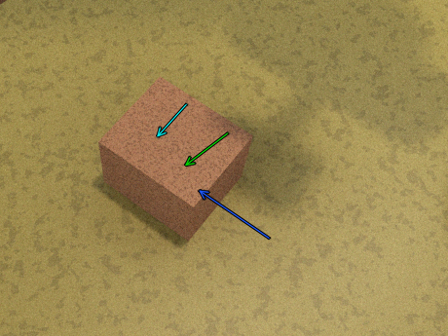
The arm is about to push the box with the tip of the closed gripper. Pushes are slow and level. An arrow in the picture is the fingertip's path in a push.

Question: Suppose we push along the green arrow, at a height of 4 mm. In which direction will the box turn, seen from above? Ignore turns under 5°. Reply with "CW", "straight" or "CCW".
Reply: straight
